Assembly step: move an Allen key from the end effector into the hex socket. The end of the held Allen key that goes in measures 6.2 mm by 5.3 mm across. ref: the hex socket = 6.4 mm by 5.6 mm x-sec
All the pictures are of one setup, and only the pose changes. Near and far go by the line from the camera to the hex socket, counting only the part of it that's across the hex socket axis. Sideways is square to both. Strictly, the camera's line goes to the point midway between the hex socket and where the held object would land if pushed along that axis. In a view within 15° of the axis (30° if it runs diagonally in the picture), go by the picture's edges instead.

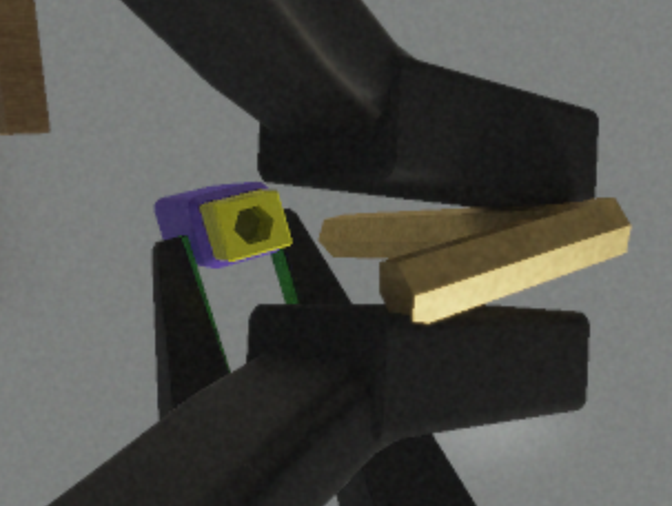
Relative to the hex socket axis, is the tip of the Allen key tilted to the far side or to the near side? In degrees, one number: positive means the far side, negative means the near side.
-2
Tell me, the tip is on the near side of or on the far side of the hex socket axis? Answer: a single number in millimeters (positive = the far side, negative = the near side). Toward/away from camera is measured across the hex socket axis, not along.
4.0
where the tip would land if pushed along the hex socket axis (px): [279, 232]
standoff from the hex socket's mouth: 25.3 mm

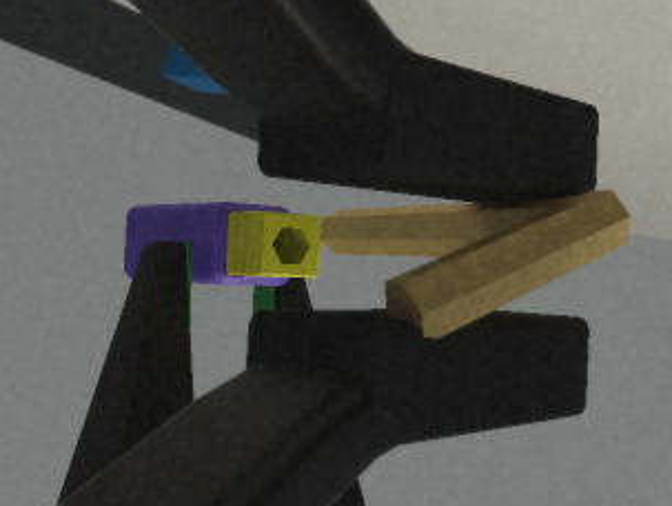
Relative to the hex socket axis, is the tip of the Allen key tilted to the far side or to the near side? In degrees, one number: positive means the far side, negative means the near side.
14
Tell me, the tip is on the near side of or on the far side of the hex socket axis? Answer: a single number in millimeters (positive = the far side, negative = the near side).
-0.7
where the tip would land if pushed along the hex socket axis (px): [287, 232]
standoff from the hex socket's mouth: 11.7 mm

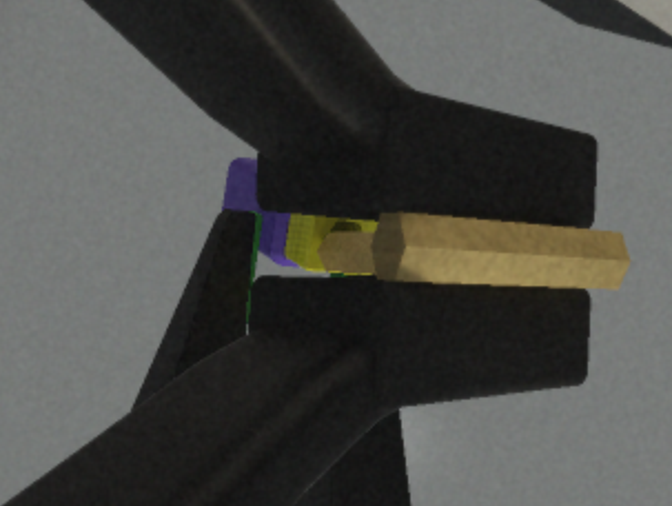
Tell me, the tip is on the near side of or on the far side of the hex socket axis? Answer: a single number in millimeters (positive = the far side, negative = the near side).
-0.5
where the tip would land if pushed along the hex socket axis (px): [335, 251]
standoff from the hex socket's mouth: 0.6 mm

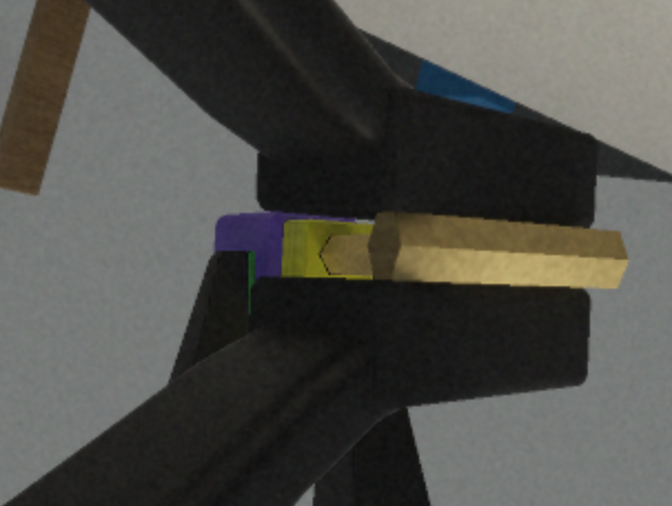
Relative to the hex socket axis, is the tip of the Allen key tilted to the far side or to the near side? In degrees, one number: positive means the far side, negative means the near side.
0
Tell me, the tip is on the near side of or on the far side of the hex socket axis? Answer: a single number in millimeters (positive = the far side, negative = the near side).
0.0
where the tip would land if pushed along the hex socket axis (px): [340, 255]
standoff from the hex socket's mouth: 0.2 mm

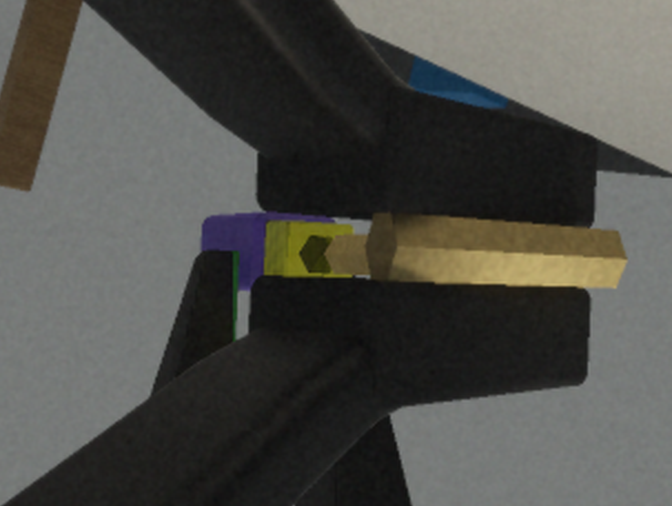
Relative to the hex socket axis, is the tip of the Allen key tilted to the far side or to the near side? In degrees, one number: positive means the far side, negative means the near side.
2
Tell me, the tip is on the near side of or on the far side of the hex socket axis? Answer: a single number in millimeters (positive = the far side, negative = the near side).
0.0
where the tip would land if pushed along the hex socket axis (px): [320, 254]
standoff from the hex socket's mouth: 8.7 mm

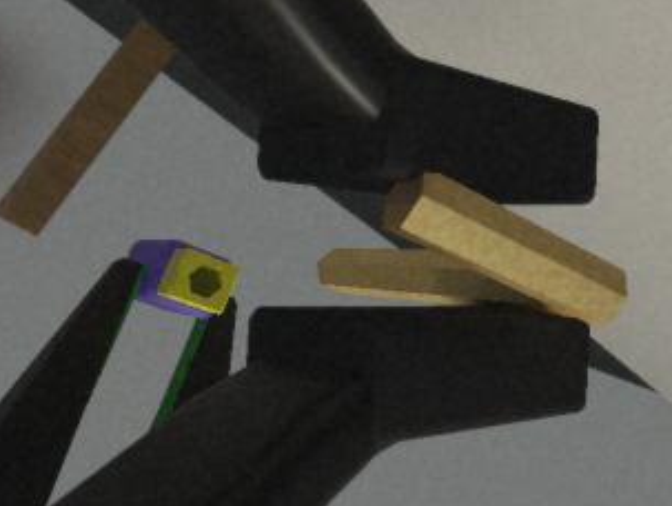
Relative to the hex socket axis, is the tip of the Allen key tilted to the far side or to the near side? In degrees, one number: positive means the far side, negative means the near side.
0
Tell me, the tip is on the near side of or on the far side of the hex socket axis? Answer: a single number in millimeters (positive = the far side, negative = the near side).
0.8
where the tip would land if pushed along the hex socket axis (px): [212, 262]
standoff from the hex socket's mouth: 56.0 mm

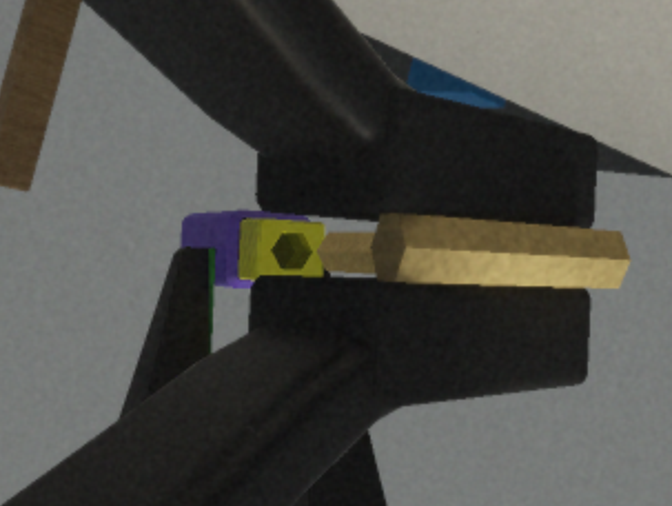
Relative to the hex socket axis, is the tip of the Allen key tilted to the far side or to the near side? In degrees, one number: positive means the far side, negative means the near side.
0
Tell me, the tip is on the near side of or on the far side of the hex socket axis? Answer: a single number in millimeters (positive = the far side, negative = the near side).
0.0
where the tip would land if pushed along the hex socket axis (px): [292, 251]
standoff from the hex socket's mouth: 16.7 mm

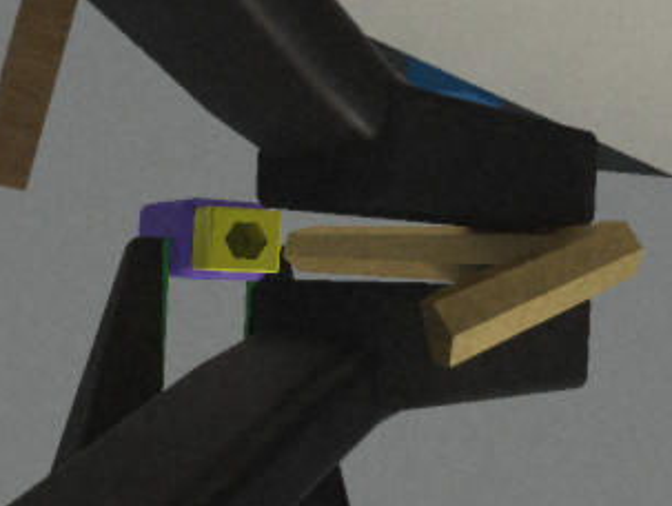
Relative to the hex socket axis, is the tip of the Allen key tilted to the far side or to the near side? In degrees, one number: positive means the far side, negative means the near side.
-7
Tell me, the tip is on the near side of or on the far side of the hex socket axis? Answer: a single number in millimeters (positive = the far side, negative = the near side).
1.8
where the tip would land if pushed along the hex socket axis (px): [258, 248]
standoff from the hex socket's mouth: 17.1 mm
